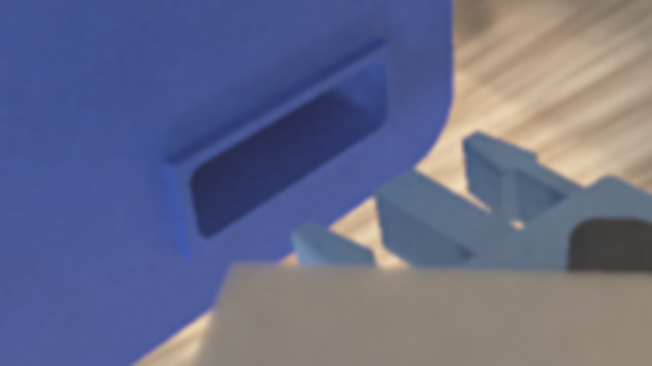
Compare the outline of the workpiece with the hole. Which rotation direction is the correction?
Clockwise
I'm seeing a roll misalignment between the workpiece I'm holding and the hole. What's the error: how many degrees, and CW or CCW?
3° CCW
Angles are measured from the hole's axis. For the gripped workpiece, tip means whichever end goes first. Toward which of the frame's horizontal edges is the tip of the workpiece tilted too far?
Toward the top edge
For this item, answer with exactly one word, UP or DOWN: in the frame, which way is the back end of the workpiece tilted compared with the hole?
DOWN
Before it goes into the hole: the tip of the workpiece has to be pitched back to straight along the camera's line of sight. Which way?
Toward the lens
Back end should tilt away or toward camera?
away
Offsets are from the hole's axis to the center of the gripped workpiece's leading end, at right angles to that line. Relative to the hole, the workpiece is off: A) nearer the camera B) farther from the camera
B
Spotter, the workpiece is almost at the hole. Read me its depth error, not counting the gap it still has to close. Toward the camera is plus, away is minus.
-3.5 mm
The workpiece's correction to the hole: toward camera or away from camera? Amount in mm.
Toward camera, 3.5 mm.
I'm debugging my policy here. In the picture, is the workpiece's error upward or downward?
Downward
